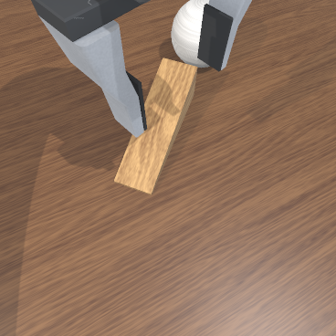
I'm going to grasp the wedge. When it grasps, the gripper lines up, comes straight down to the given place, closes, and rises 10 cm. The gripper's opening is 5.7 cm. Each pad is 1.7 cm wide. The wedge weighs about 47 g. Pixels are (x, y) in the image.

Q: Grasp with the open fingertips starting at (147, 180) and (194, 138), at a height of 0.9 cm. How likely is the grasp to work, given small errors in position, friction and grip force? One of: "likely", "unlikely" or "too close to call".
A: unlikely
